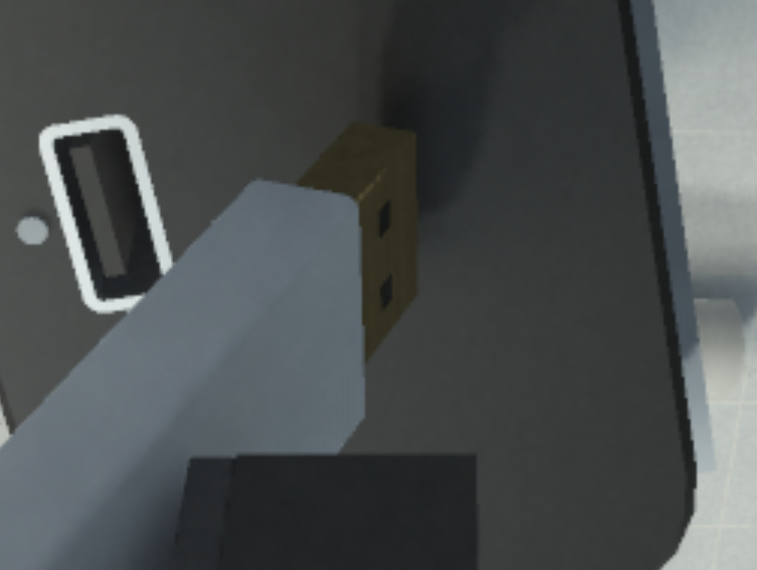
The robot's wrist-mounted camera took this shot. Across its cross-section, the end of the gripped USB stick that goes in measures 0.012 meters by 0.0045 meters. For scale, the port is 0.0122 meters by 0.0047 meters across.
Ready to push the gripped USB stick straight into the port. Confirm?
Not yet. Swing the gripped USB stick's tail end 21.1 degrees right and 5.5 degrees toward the camera, pivoting on its leading end. Twist it 9.8 degrees counterclockwise, as seen from its tail end. Shift the gripped USB stick 17.6 mm left and 4.7 mm away from the camera. Then push it straight in.

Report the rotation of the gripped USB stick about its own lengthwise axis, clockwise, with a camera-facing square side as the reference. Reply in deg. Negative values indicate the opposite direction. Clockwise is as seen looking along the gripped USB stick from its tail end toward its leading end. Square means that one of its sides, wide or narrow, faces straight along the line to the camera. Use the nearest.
-35.1
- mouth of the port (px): (109, 215)
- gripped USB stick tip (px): (385, 208)
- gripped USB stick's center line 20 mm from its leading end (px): (255, 366)
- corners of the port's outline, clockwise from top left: (50, 138), (122, 126), (166, 290), (97, 301)
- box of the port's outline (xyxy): [50, 126, 166, 301]
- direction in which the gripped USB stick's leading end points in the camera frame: [0.35, -0.50, 0.79]
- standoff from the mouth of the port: 3.0 mm
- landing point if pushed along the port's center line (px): (386, 188)
